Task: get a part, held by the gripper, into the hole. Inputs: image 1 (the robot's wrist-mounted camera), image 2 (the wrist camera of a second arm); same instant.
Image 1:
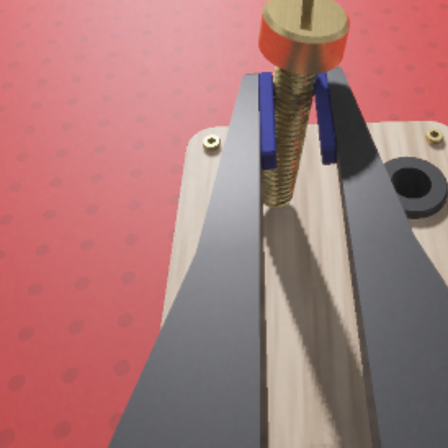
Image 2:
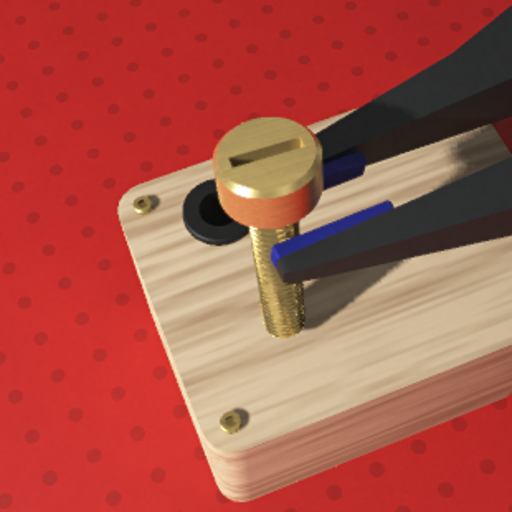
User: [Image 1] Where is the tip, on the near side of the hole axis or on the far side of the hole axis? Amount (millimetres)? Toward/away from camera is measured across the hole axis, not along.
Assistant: Near side, 5 mm

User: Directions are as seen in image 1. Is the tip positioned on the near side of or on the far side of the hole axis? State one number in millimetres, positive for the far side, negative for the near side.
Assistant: -5

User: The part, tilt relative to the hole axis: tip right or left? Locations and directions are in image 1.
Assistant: Left

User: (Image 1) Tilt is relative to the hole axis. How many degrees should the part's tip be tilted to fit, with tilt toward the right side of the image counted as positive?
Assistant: 9°

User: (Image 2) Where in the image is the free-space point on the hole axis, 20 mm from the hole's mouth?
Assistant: [212, 147]

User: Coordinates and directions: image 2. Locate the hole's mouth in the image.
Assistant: [219, 208]

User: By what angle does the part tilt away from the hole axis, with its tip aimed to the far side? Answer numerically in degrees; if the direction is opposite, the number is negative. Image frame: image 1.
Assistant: -2

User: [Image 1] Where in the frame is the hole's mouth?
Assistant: [411, 182]

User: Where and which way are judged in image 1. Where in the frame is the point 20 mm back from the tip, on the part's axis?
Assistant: [287, 119]

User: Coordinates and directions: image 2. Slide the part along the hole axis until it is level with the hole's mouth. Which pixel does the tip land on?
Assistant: [284, 322]

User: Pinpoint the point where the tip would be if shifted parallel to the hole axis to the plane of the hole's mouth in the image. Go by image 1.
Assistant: [273, 195]

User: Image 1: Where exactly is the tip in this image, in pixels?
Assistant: [273, 193]

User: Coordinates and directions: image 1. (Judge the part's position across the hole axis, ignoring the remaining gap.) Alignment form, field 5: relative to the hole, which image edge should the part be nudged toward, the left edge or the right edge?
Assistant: Right edge

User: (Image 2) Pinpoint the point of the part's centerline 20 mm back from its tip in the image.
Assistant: [277, 257]

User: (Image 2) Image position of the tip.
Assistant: [284, 321]

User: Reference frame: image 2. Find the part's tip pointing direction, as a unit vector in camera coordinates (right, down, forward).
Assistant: [0.11, 0.52, 0.85]

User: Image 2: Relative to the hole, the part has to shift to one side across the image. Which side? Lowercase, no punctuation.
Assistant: left
